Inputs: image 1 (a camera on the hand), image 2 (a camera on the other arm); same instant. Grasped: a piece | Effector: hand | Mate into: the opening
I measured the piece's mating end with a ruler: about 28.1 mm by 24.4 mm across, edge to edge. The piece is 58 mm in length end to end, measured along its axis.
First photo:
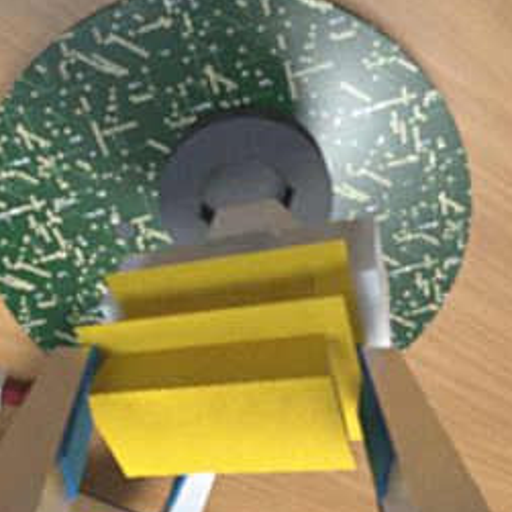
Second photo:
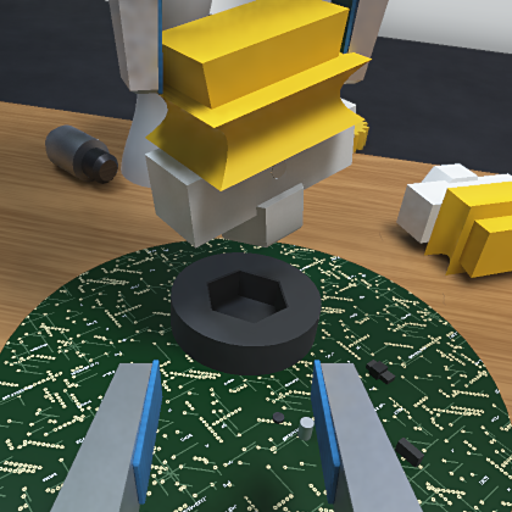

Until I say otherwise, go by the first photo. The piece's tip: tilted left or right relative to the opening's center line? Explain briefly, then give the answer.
Tip at [260, 243]
50 mm back along its center line: [224, 398]
If it were straight, that would be at [273, 388]
The difference has a component of 50.7 px left
At about 5.66 px/mm, that's 50.7 / 5.66 = 9.0 mm
Its tail end leans asin(9.0 / 50) = 10° that way, so its tip points right
Answer: Right
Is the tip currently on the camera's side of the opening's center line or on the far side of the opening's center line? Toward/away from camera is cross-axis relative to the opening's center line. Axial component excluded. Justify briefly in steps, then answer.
The first photo: tip at [260, 243], opening at [246, 204]
The second photo: tip at [258, 220], opening at [246, 294]
Let g be the gap along the axis, d the offset away from the first photo's camera, and s the offset to the right in the first photo
s ≈ 2.9 mm
In the first photo it looks 9.9 mm out along the axis: 0.45 g + 0.9 d - 0.02 s = 9.9
In the second photo it looks 23.1 mm out along the axis: 0.79 g - 0.52 d + 0.32 s = 23.1
Solving: g = 26.6 mm, d = -2.2 mm
Answer: Camera's side
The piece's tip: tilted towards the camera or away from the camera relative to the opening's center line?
Towards
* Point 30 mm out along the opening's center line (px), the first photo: [249, 259]
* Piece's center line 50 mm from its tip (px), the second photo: [251, 55]
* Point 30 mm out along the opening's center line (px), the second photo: [255, 215]
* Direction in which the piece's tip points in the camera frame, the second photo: [0.07, 0.71, 0.71]
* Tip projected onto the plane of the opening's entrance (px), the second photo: [251, 288]
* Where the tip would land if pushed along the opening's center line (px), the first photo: [255, 196]
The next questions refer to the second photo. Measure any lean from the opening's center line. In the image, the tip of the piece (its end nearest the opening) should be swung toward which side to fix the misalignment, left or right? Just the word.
left
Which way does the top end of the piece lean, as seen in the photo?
Left
